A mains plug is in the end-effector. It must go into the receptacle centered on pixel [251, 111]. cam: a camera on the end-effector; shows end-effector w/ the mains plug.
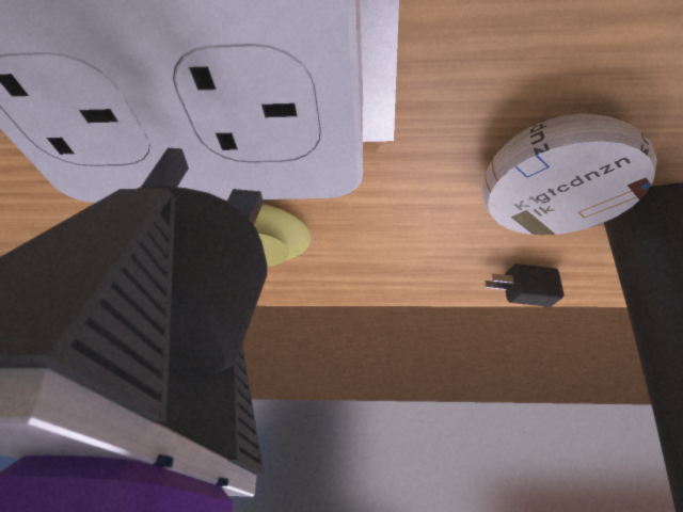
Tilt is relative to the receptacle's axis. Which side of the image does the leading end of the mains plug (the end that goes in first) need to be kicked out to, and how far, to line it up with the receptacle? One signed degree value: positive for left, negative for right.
12°
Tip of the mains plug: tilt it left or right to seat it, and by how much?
Left by 12°
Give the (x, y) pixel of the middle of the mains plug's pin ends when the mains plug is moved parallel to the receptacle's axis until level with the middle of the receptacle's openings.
[230, 152]
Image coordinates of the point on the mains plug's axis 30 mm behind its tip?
[180, 275]
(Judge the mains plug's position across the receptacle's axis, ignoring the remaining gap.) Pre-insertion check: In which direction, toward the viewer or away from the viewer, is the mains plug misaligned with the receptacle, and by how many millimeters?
Away from the viewer, 17.9 mm
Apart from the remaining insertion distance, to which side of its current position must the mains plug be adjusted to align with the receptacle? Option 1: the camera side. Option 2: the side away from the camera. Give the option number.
1
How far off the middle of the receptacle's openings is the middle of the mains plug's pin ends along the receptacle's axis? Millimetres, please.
14.4 mm
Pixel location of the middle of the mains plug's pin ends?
[222, 192]
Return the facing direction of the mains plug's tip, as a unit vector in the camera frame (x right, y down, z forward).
[0.18, -0.74, 0.65]
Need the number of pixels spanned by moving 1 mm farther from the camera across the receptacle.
2.8
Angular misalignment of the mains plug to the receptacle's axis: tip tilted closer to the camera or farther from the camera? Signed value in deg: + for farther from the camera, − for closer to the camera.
+8
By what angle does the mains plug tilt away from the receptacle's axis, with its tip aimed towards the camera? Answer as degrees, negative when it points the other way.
-8
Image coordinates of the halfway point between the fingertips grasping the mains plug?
[188, 254]
